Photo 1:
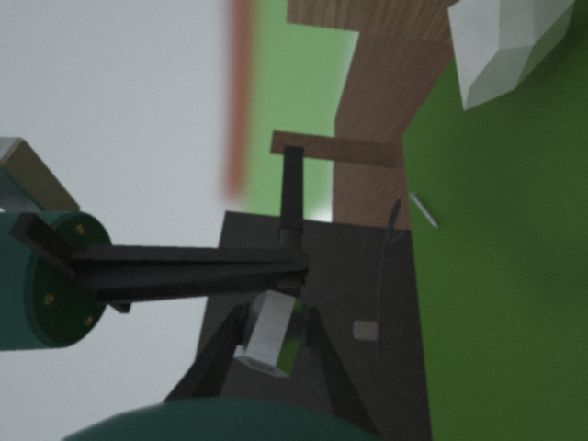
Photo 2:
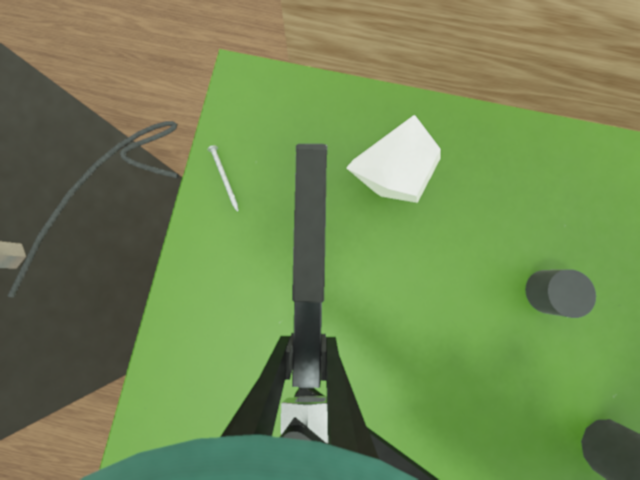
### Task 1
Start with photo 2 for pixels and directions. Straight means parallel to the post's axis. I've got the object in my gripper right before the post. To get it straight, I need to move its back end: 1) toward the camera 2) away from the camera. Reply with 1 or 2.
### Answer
2

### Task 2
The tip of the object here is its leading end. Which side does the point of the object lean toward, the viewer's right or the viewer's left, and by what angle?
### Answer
The viewer's left, 2°

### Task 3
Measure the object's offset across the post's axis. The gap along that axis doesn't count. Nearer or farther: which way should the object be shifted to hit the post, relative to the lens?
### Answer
Farther

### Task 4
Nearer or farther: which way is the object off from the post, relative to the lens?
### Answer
Nearer

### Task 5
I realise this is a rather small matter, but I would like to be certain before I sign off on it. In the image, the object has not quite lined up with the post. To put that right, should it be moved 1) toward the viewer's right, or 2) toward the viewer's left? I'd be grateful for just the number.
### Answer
2

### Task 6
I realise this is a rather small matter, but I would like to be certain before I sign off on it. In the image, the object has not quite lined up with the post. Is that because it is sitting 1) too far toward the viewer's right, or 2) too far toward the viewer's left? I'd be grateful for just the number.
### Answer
1
